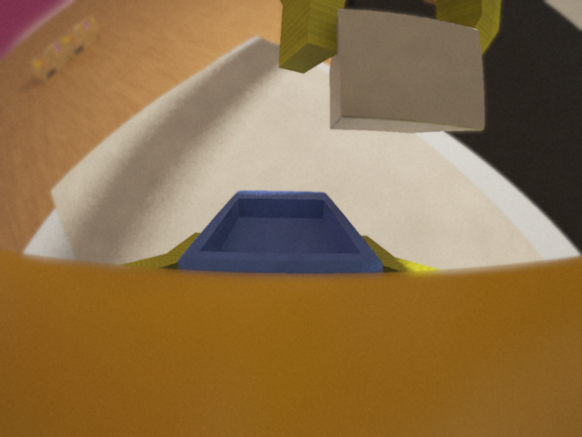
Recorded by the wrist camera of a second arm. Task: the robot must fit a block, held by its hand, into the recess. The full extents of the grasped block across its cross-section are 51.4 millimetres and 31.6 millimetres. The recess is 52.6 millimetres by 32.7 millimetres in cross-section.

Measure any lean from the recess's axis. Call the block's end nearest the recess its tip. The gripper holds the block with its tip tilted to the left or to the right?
The tip is tilted to the right.
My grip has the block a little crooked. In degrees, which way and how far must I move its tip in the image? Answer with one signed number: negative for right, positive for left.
2°
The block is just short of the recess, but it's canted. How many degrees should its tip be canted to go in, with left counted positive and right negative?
+2°
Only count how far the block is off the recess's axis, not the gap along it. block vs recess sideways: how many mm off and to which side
29.5 mm, right
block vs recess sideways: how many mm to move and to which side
29.5 mm, left
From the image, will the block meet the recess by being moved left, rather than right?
Yes
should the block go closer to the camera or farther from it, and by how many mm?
closer to the camera, 5.1 mm
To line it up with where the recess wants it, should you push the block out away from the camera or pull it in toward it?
Pull in
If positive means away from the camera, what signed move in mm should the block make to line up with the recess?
-5.1 mm
